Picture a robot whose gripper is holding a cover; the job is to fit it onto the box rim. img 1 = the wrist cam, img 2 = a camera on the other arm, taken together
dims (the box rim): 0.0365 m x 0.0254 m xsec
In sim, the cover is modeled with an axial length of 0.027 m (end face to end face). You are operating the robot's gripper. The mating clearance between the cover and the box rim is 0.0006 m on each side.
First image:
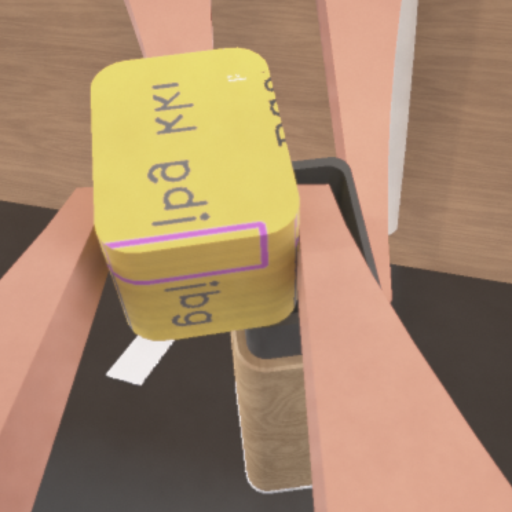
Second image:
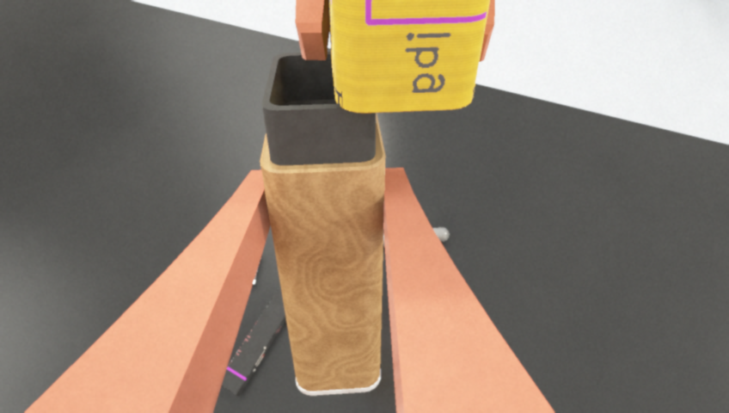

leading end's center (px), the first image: (203, 238)
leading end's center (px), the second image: (394, 70)
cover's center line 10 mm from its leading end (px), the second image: (397, 29)
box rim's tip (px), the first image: (301, 235)
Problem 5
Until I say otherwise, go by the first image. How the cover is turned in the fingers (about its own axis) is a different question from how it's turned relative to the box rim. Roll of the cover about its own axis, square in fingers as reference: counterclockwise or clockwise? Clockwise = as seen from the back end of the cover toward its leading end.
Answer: counterclockwise
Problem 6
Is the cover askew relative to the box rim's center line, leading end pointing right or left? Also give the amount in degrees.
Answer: 1° right
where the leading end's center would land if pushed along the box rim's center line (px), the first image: (204, 242)
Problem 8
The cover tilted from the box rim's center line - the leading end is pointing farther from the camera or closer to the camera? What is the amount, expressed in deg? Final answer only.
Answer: 3° closer
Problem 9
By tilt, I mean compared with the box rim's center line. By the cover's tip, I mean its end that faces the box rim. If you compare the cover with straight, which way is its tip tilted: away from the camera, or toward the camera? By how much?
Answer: Toward the camera, 3 degrees
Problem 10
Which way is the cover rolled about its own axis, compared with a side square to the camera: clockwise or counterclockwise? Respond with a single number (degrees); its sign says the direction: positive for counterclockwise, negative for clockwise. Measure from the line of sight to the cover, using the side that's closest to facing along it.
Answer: -1
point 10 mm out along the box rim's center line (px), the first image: (303, 205)
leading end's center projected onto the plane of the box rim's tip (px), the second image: (394, 76)
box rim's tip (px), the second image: (319, 76)
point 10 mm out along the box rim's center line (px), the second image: (316, 35)
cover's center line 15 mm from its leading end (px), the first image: (195, 187)
